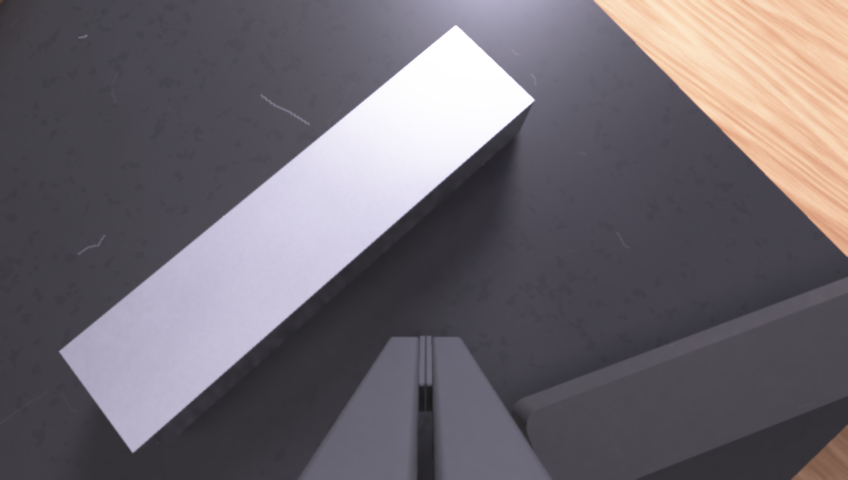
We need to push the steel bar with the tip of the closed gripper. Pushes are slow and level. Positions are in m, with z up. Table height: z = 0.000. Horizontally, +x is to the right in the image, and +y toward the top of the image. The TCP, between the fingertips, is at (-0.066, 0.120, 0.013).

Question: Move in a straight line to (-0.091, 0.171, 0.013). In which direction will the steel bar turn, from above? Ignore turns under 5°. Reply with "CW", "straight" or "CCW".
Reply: CCW

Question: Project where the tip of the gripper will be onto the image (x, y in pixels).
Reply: (334, 157)

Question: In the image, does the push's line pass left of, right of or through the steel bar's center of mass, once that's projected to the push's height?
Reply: Right of it

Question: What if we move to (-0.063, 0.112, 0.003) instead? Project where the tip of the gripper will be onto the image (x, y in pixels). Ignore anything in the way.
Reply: (435, 378)

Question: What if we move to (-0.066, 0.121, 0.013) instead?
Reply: (425, 347)
